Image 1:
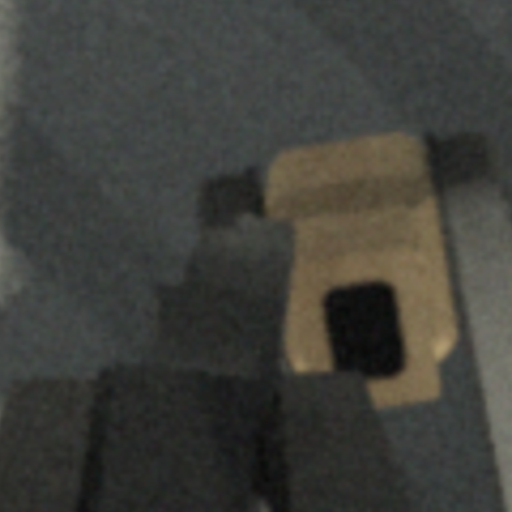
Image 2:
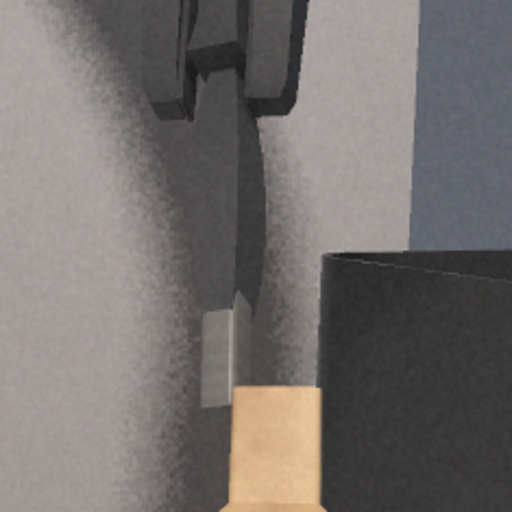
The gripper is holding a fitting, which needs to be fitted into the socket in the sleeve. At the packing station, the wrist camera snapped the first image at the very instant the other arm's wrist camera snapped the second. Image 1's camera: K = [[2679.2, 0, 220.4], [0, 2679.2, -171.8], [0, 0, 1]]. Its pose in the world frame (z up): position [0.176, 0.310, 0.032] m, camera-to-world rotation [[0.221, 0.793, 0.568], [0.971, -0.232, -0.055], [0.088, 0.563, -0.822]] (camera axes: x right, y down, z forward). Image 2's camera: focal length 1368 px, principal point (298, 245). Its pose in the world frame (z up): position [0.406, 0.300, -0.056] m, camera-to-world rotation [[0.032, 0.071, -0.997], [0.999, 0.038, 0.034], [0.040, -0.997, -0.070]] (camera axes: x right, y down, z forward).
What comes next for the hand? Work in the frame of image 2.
Tilt the fitting's back end 5 degrees closer to the camera, pivoting on its leading end. Twist it 15 degrees counterclockwise, as seen from its back end. Move the fitting 0.47 cm right and 0.54 cm closer to the camera. Then push it straight in.
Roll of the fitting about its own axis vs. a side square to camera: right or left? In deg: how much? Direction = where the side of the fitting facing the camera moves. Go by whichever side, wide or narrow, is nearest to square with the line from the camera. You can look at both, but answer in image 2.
20 degrees left
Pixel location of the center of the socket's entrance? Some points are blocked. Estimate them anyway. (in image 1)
(364, 331)
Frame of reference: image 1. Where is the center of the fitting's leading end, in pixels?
(262, 261)
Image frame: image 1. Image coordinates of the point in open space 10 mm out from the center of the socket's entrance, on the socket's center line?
(368, 387)
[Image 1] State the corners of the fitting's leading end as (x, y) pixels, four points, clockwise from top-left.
(236, 213), (298, 221), (289, 309), (227, 302)
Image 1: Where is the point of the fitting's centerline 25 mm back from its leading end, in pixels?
(229, 358)
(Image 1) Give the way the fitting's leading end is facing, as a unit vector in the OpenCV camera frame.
[0.08, -0.02, 1.00]
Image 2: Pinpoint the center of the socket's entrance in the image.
(278, 403)
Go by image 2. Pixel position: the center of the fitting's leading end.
(225, 416)
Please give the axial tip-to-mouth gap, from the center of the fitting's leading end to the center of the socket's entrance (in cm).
0.04
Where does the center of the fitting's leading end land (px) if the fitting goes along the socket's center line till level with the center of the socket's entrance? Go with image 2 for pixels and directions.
(225, 421)
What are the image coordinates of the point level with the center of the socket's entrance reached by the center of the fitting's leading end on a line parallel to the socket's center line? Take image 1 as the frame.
(263, 259)
